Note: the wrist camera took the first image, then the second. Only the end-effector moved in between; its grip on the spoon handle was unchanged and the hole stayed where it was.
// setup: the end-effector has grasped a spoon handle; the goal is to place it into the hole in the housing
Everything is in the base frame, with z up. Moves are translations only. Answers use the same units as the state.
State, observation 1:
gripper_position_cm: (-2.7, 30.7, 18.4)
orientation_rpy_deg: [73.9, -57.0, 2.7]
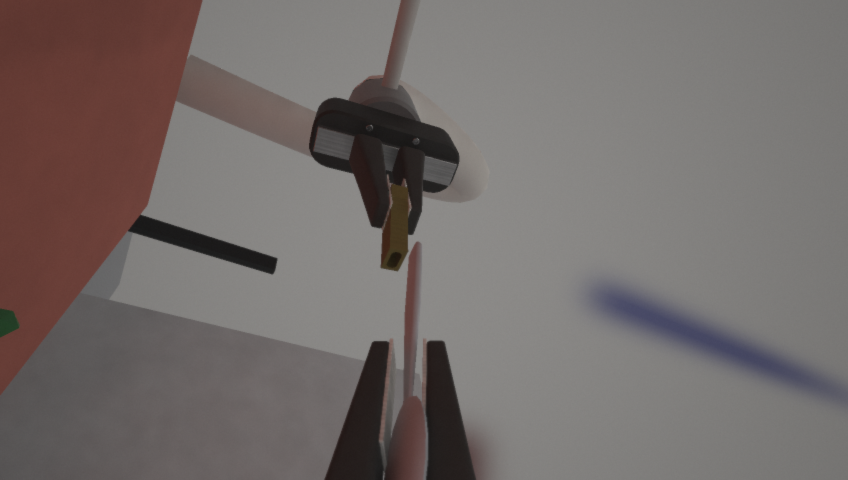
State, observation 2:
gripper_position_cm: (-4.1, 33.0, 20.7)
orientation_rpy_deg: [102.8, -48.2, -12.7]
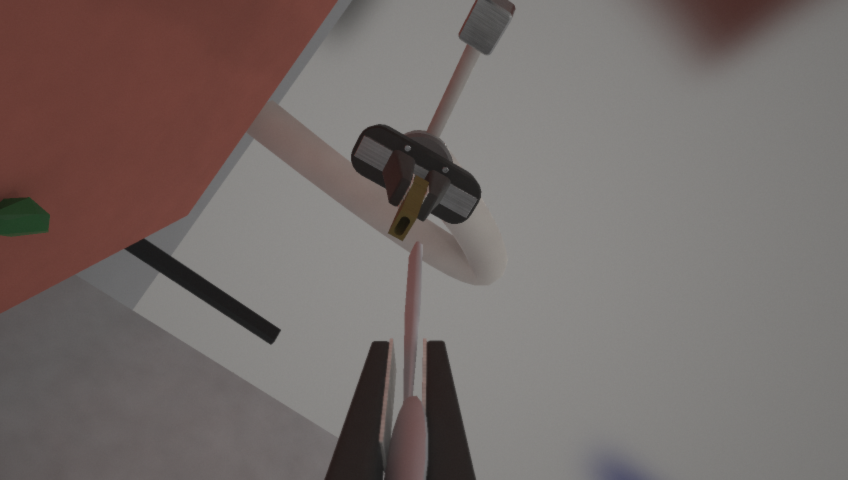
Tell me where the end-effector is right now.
(-4.1, 33.0, 20.7)

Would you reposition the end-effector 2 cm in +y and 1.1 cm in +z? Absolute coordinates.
(-4.1, 35.0, 21.8)
